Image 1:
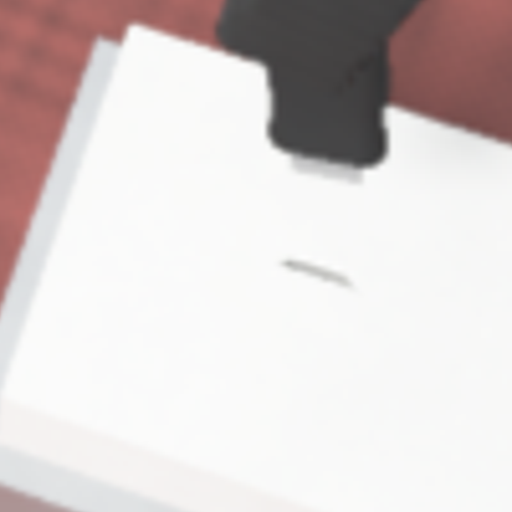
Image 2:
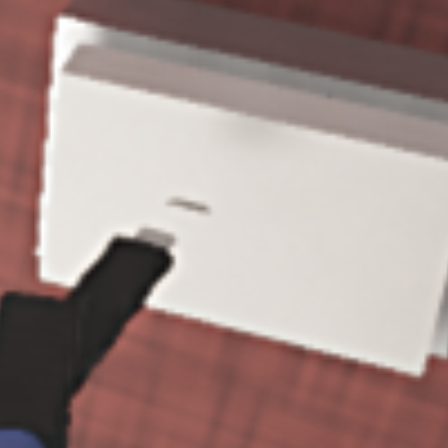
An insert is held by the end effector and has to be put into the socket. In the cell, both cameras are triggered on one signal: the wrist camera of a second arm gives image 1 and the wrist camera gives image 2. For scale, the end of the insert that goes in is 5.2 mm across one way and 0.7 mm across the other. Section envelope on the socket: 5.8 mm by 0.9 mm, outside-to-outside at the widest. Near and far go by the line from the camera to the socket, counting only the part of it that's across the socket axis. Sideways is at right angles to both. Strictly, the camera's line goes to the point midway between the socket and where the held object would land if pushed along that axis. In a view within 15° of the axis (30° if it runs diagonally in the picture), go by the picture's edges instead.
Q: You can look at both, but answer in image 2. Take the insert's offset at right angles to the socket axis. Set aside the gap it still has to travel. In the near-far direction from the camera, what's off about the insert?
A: It's too near the camera.

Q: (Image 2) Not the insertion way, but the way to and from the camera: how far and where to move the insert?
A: 1.7 mm farther from the camera

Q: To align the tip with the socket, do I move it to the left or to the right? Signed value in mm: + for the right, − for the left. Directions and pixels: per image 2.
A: 2.1

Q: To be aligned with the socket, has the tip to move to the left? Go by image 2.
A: No

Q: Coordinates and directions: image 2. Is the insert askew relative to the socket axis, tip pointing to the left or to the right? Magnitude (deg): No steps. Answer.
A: Right, 8°

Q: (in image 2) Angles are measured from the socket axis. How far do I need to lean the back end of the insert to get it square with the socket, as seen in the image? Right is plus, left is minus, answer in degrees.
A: 8°
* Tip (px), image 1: (327, 174)
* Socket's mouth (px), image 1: (320, 271)
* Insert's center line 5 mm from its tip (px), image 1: (327, 138)
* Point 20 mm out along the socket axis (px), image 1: (364, 143)
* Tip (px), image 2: (158, 232)
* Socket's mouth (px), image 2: (189, 205)
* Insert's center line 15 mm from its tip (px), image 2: (105, 298)
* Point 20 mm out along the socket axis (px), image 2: (147, 296)
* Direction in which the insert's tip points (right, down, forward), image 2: [0.43, -0.45, 0.79]
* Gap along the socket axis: 10.2 mm
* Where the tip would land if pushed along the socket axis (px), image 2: (179, 188)
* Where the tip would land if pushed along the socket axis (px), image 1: (306, 237)
